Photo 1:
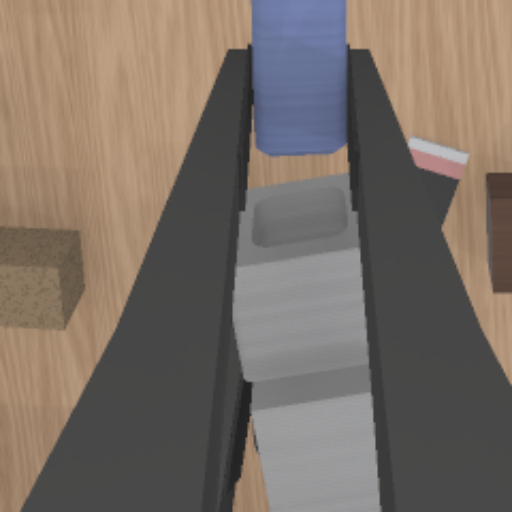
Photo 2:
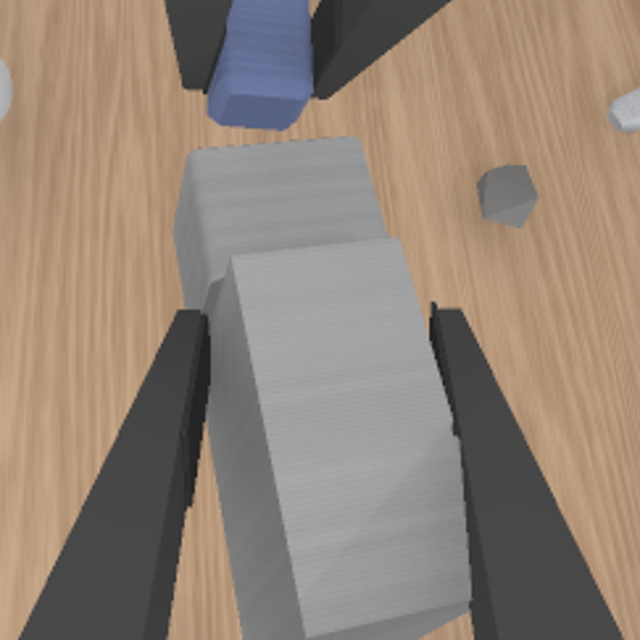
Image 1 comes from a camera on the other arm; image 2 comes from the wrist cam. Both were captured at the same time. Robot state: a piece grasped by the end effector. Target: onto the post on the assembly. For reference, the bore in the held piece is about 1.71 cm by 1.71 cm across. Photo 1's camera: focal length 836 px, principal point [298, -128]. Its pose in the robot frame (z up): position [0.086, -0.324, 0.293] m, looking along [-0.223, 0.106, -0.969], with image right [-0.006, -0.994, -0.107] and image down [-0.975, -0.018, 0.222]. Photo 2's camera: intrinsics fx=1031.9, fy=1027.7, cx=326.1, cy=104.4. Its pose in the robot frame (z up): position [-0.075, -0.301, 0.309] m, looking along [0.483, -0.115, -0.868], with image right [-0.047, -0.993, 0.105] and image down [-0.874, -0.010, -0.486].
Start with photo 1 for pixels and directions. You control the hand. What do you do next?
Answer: Swing the piece's tail end 9° left and 8° to the far side, pivoting on its leading end. Turn it 2° clockwise, as seen from its tail end. Move the piece 2.7 mm to the far side. Then push it straight on.
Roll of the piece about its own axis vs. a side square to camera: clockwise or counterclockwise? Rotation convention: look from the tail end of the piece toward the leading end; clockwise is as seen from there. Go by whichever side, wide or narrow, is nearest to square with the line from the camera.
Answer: Counterclockwise
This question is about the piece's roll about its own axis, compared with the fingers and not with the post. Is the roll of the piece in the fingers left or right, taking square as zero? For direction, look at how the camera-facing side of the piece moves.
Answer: Right
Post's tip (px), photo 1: [299, 136]
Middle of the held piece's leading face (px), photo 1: [299, 215]
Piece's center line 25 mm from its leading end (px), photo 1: [322, 342]
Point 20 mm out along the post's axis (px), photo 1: [300, 232]
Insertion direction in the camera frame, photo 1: [-0.01, -0.97, -0.25]
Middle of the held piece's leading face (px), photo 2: [262, 186]
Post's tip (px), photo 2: [259, 112]
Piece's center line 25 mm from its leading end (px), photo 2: [296, 336]
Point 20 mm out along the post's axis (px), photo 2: [260, 226]
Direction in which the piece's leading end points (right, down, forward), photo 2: [-0.22, -0.82, 0.53]
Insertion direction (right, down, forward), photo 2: [-0.04, -0.89, 0.46]
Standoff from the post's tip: 14.3 mm
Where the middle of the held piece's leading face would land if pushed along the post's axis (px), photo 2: [261, 105]
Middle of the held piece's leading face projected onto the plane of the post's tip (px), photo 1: [298, 144]
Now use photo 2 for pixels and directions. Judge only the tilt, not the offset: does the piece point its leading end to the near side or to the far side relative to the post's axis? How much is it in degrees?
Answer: 6° to the far side
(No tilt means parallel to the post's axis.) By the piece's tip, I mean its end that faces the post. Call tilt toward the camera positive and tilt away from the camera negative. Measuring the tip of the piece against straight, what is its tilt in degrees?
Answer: -6°
